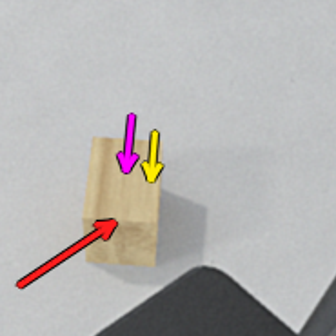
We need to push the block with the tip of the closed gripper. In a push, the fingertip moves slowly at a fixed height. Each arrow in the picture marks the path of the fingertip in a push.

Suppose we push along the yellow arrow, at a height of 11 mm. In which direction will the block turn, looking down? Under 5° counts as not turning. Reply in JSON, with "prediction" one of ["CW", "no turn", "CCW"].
{"prediction": "CW"}
